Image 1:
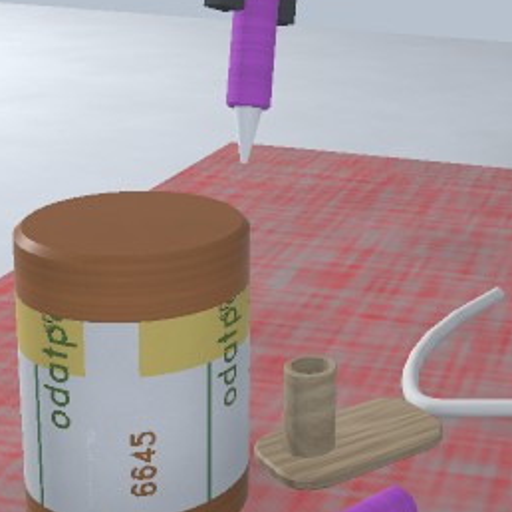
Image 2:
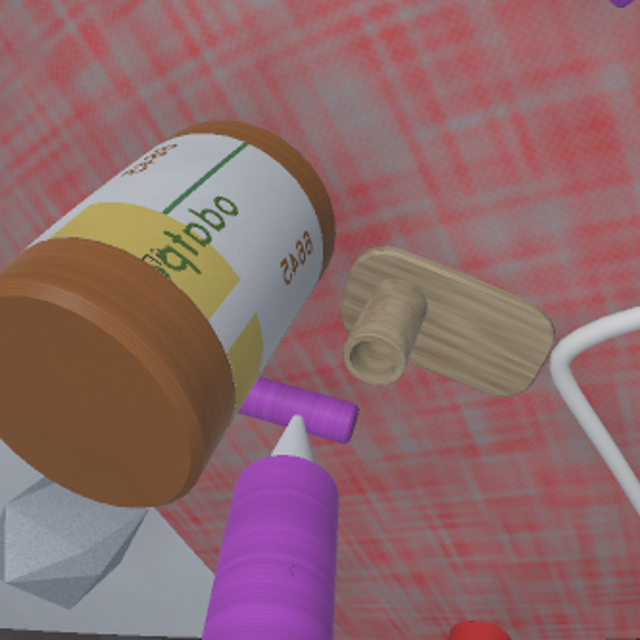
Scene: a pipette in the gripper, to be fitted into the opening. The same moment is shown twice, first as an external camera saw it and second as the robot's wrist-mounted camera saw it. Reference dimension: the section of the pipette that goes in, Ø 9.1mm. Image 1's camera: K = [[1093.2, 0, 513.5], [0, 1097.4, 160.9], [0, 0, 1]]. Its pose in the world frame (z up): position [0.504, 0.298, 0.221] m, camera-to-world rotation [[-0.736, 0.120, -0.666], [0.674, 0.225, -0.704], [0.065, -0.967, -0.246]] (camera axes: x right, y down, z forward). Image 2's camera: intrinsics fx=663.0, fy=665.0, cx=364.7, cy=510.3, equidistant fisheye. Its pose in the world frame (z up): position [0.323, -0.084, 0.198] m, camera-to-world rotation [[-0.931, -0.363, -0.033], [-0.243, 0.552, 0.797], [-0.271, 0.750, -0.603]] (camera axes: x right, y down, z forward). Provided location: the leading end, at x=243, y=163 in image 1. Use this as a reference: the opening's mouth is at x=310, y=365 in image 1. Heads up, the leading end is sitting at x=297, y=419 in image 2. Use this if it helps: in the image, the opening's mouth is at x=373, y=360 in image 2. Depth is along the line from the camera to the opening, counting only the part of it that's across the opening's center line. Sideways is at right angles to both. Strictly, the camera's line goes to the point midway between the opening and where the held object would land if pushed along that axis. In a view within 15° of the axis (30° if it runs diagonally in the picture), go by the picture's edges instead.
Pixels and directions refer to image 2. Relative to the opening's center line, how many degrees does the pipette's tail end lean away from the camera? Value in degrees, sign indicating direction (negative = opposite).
-15

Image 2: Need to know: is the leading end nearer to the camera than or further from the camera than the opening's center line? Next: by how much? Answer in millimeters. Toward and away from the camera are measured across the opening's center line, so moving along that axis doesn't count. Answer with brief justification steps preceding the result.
Image 2: leading end at x=297, y=419, opening at x=373, y=360
Image 1: leading end at x=243, y=163, opening at x=310, y=365
Let g be the gap along the axis, d the offset away from image 2's camera, and s the offset to the right in image 2
s ≈ -8.4 mm
In image 2 it looks 13.1 mm out along the axis: 0.65 g + 0.76 d + 0.03 s = 13.1
In image 1 it looks 63.9 mm out along the axis: 0.91 g - 0.38 d + 0.19 s = 63.9
Solving: g = 58.4 mm, d = -32.4 mm
=> 32.4 mm nearer

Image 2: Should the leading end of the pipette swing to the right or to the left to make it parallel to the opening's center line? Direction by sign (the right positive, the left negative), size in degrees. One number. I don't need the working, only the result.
11
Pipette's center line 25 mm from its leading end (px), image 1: x=249, y=86
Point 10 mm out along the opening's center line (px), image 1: x=311, y=336
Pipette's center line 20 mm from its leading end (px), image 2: x=285, y=503
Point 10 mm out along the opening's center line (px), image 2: x=362, y=385
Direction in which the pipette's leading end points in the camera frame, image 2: [0.00, -0.66, 0.75]
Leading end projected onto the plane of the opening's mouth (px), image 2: x=389, y=245
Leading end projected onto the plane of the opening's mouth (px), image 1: x=243, y=333
